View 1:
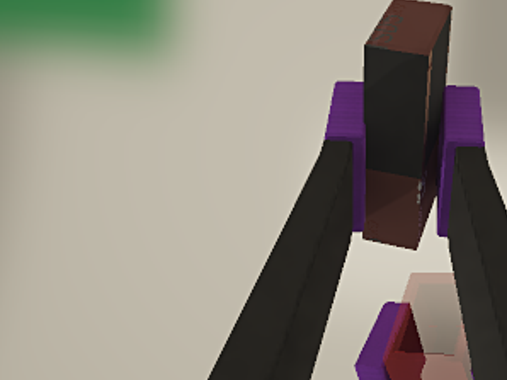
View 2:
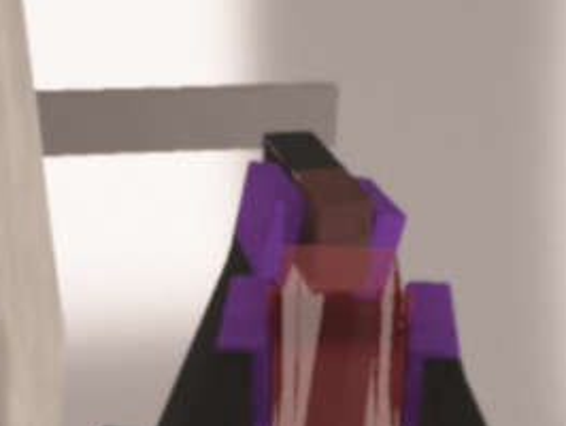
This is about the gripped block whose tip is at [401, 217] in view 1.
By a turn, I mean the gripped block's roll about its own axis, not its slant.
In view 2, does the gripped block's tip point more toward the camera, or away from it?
Toward
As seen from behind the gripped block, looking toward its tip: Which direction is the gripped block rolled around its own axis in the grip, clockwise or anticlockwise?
Clockwise
